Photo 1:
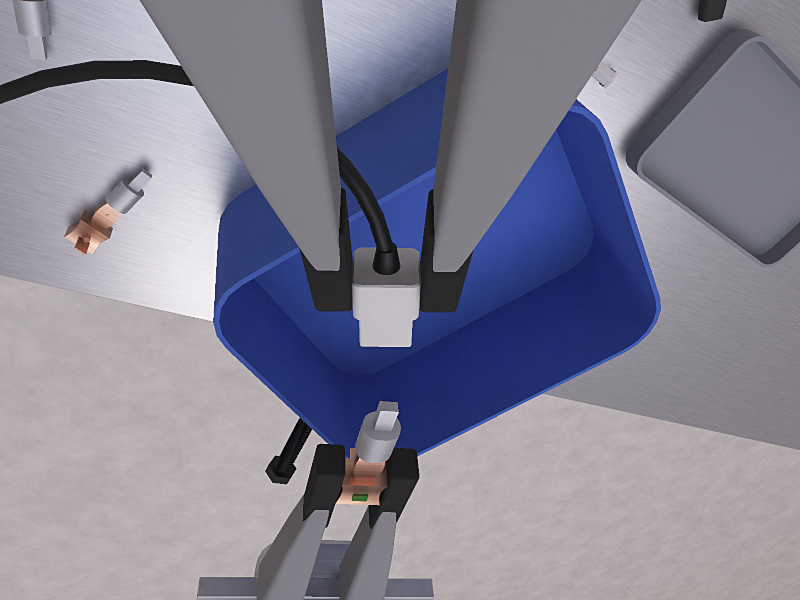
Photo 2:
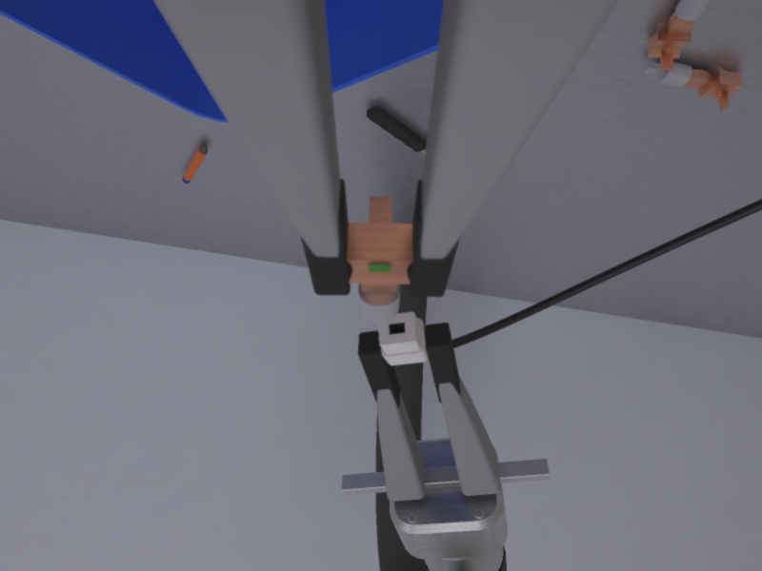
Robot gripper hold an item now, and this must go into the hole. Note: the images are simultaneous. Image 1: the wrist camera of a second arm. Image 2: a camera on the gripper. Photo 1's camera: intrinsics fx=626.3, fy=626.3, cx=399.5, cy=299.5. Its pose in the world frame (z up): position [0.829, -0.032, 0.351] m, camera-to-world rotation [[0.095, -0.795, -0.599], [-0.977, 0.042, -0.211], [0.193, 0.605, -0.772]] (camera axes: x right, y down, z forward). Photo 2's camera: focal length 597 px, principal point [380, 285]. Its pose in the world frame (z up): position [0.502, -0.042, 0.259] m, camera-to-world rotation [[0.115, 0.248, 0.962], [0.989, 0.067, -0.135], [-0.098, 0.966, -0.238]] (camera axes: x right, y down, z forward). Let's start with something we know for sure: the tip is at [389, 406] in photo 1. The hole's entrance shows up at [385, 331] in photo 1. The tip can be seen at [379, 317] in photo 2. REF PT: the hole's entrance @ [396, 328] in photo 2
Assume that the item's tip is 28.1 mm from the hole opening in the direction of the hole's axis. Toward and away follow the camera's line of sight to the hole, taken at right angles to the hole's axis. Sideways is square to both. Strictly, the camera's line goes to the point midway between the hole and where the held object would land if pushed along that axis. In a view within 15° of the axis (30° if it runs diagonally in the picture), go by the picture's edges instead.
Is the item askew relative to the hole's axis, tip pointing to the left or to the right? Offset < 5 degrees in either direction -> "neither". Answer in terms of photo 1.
Right
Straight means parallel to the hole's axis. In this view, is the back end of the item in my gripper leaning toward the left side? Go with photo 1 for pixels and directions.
Yes
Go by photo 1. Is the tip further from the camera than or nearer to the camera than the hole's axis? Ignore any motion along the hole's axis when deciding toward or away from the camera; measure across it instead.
Nearer
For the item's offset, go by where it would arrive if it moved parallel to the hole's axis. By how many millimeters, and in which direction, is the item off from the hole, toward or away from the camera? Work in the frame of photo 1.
5 mm toward the camera
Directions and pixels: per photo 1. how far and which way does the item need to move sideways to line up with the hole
1 mm left
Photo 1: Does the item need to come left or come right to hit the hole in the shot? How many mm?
Left, 1 mm
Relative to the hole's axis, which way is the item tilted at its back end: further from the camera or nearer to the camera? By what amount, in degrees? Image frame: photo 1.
1 degree further
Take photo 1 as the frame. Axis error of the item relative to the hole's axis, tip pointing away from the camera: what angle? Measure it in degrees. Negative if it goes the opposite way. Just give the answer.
-1
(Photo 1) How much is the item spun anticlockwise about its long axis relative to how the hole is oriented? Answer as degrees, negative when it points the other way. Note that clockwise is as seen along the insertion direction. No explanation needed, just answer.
-4
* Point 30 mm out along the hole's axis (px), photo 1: [385, 397]
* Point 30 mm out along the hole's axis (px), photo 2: [380, 301]
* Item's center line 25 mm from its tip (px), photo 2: [379, 287]
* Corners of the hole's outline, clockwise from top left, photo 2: [388, 324], [404, 322], [405, 332], [389, 334]
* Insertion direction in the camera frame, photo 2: [0.20, 0.36, 0.91]
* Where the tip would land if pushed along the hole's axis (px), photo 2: [394, 341]
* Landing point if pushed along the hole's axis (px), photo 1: [390, 344]
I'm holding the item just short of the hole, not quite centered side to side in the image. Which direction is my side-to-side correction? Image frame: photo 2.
Rightward.
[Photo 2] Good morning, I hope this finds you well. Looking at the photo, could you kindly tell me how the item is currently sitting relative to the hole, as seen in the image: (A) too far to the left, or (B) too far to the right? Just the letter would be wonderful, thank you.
A
